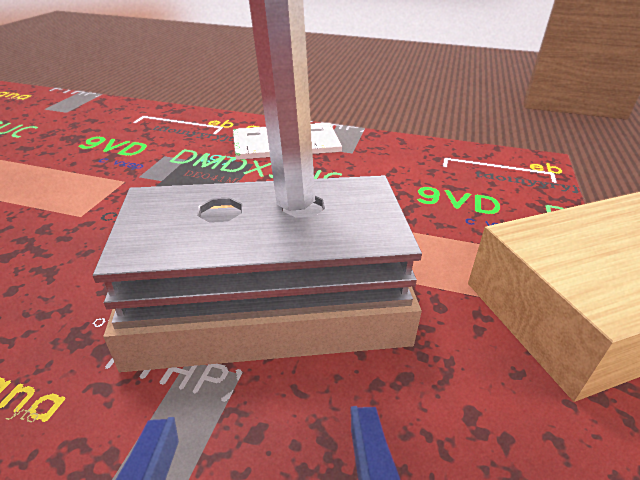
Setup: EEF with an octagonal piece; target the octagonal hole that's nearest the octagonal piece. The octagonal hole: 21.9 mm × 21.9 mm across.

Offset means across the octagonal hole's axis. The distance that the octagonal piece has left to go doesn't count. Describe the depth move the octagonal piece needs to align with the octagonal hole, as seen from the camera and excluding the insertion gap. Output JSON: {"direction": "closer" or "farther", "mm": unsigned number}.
{"direction": "closer", "mm": 4}
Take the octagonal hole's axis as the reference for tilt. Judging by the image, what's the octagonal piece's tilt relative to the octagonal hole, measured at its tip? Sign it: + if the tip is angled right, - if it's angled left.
3°
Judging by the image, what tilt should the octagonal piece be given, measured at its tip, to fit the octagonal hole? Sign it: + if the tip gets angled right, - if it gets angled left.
-3°
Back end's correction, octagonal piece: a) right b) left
a
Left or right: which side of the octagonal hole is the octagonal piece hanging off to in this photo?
left
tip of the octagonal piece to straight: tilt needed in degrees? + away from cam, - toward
-6°
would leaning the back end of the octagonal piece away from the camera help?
yes
